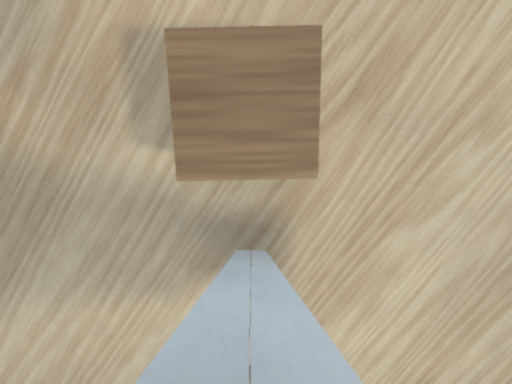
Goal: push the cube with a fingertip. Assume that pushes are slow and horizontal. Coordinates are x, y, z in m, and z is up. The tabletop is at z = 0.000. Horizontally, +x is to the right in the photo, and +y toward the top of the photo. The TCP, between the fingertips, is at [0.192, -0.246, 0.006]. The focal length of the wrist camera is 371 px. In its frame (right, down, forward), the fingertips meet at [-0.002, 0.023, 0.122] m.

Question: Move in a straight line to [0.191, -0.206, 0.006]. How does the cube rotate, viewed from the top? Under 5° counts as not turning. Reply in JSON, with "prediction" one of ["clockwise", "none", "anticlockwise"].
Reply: {"prediction": "none"}
